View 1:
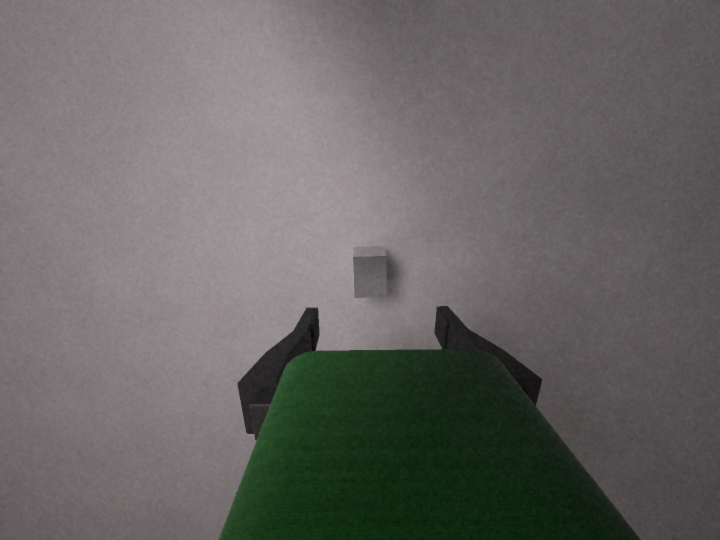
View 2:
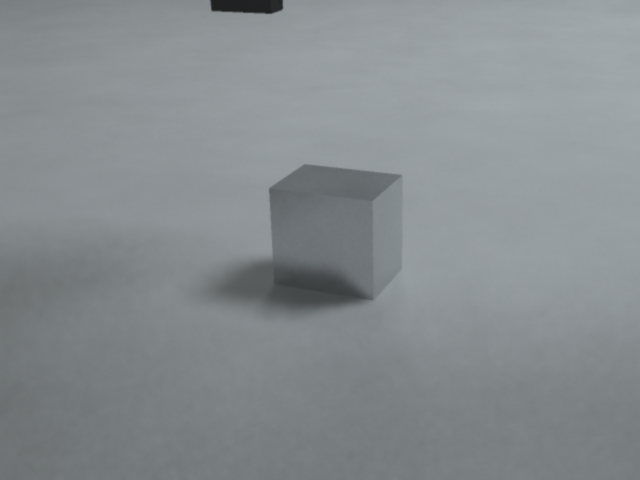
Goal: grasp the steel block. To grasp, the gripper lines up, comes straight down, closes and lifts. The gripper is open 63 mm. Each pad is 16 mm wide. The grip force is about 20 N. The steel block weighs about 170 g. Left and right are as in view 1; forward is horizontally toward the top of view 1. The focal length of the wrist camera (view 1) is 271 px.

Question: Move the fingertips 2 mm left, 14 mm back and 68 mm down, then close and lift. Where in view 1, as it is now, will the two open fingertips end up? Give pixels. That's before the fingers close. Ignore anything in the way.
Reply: (328, 294) and (407, 293)

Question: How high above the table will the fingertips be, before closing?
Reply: 16 mm

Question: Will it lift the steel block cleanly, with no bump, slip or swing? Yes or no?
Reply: Yes

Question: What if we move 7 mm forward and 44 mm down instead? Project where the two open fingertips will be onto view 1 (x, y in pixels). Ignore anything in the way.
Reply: (327, 279) and (418, 279)

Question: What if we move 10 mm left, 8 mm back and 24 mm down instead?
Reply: (308, 314) and (407, 313)
